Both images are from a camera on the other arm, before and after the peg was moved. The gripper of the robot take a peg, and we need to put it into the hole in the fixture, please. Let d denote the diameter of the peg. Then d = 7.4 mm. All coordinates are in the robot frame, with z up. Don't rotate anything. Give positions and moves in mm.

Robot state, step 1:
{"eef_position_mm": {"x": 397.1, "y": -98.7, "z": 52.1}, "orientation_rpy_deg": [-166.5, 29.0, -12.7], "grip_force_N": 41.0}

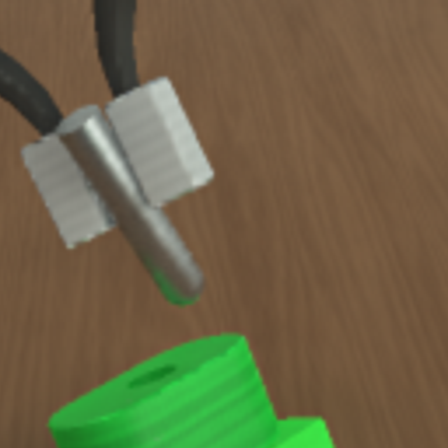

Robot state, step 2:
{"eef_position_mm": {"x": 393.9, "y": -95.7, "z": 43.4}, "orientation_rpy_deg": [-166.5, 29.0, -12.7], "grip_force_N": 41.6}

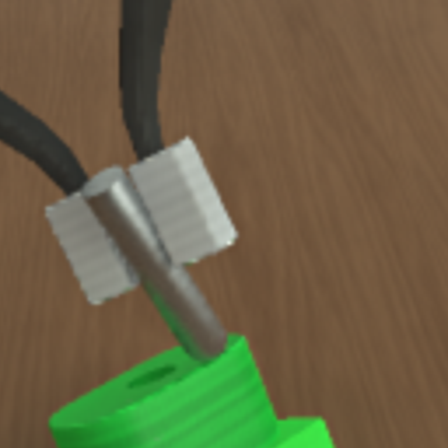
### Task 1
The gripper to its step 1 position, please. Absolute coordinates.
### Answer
{"x": 397.1, "y": -98.7, "z": 52.1}

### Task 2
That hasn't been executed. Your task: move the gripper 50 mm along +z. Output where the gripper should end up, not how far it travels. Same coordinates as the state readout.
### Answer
{"x": 393.9, "y": -95.7, "z": 93.4}

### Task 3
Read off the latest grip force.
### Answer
41.6 N
